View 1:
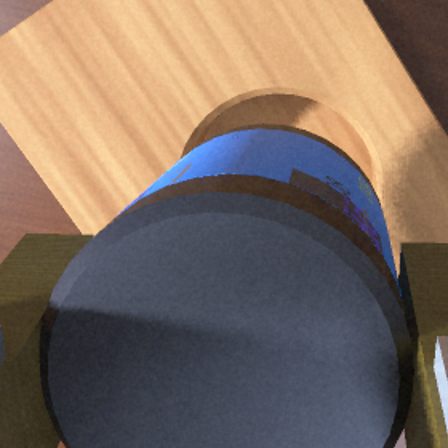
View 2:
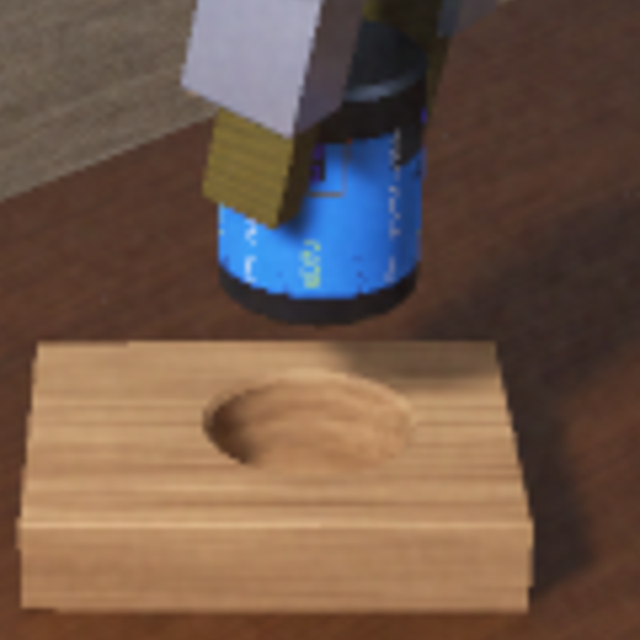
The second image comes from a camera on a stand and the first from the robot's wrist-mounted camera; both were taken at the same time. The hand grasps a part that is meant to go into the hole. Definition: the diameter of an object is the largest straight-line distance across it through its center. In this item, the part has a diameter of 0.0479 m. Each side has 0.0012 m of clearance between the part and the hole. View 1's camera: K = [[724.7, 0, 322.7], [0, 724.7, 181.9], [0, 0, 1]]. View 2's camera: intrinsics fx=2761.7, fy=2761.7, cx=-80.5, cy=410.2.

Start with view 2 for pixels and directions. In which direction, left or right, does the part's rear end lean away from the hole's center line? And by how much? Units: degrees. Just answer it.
0.4° right
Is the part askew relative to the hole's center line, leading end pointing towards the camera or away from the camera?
Away
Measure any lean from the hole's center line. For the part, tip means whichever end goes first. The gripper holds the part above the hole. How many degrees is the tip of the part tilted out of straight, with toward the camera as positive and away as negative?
-1.8°
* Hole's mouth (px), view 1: (280, 191)
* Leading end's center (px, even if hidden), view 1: (269, 237)
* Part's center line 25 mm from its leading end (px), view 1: (255, 280)
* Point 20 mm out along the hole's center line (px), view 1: (274, 210)
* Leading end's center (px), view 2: (317, 283)
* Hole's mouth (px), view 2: (310, 421)
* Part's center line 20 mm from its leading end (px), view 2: (319, 209)
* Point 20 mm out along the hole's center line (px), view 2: (311, 350)
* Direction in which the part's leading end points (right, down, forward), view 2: [0.05, 0.86, 0.51]
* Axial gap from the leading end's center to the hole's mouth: 38.7 mm
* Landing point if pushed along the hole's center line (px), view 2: (314, 422)
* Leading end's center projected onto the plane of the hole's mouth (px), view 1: (280, 196)
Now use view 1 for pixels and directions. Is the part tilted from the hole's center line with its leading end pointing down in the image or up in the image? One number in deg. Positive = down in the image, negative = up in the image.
-1.2
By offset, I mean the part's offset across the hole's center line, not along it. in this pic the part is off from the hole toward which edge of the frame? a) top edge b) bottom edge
b
